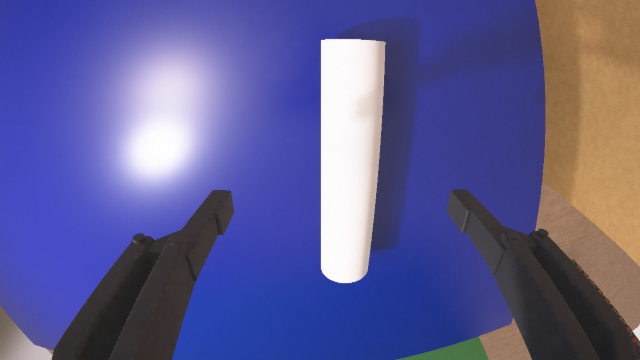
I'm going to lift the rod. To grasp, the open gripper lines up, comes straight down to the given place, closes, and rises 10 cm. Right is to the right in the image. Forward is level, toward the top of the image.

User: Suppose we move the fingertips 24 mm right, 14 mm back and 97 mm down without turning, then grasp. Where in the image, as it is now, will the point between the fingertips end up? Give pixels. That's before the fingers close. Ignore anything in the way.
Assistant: [365, 154]

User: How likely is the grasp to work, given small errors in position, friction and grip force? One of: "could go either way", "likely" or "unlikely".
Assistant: likely

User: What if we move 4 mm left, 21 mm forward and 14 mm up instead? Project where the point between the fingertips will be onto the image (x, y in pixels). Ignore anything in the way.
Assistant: [336, 168]

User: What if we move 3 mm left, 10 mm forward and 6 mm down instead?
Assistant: [336, 174]

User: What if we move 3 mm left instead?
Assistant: [337, 201]

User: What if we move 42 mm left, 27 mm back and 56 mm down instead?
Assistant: [270, 196]
